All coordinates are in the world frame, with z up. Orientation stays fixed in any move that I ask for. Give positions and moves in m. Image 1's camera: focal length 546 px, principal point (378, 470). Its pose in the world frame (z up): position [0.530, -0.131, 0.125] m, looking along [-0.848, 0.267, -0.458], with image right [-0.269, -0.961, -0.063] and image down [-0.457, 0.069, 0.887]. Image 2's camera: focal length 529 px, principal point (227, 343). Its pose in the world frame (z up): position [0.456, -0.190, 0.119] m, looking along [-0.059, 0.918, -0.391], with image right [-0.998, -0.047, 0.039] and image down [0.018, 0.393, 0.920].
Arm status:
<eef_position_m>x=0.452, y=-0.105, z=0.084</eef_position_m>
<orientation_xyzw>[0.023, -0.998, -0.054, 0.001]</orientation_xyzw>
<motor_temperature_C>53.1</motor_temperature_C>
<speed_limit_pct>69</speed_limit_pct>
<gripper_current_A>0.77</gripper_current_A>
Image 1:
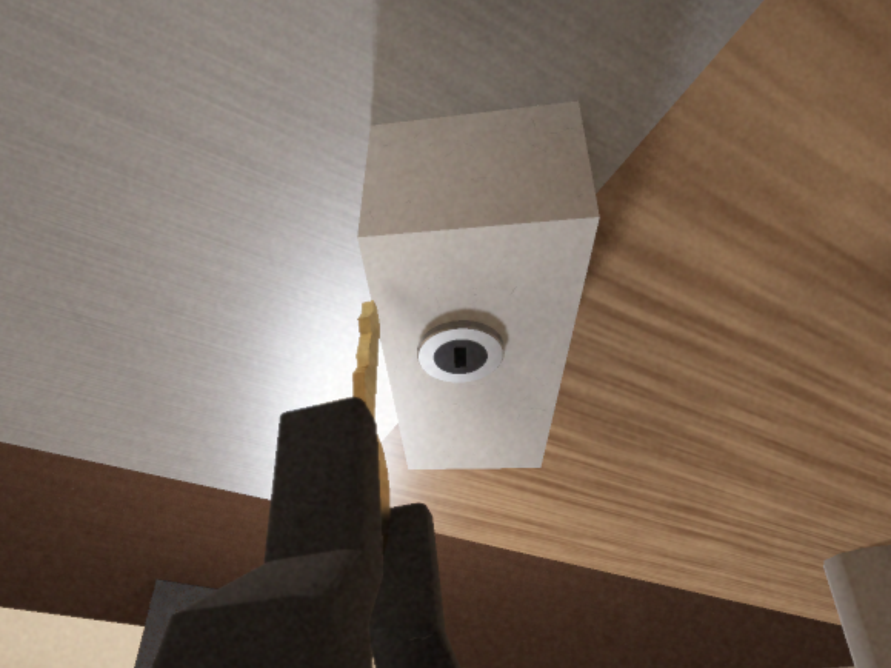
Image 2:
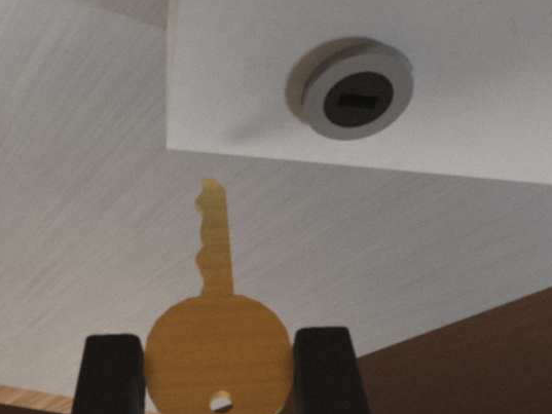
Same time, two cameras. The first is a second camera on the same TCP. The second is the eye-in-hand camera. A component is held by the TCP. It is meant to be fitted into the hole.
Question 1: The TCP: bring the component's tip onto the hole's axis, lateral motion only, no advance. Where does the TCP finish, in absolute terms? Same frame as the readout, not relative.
x=0.423, y=-0.119, z=0.084
